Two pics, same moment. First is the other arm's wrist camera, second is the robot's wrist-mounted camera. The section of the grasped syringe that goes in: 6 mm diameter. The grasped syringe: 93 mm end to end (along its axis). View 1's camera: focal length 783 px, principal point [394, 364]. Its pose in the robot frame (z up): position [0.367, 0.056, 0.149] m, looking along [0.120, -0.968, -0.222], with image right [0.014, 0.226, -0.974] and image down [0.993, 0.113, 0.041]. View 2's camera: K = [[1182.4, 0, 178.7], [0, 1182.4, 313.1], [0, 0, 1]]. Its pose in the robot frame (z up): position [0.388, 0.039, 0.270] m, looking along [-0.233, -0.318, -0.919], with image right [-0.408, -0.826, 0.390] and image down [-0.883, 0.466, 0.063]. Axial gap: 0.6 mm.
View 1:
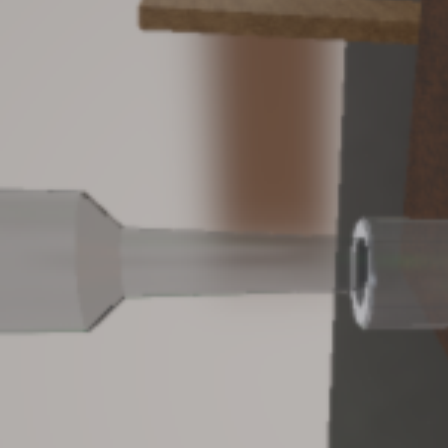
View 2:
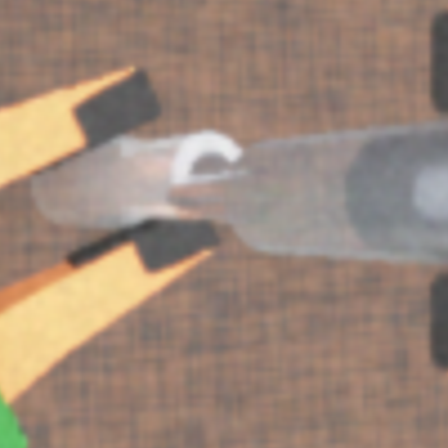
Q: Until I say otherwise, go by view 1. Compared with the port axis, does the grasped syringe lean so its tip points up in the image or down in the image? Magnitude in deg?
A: 0 degrees
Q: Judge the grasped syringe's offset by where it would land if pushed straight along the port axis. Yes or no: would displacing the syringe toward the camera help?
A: No
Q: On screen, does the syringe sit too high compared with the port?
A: Yes
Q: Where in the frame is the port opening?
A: [359, 273]
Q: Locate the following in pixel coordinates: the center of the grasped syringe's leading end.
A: [363, 264]
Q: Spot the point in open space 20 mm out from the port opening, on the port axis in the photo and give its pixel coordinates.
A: [143, 273]
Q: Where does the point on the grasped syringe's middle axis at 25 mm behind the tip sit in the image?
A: [67, 262]
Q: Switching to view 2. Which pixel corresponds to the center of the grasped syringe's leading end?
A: [184, 198]
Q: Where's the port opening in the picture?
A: [211, 175]
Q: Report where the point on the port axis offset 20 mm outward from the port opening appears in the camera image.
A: [289, 170]
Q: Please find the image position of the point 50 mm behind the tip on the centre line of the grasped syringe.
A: [421, 193]
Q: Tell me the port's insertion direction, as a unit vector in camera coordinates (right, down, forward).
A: [-0.40, -0.08, 0.92]
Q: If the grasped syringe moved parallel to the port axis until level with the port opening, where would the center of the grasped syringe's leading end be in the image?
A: [182, 198]
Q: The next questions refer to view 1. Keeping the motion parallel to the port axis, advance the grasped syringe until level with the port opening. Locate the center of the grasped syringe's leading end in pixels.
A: [369, 264]
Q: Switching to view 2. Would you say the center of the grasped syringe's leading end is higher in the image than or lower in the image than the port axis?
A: lower
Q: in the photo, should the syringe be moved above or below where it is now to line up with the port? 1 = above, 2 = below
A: 1
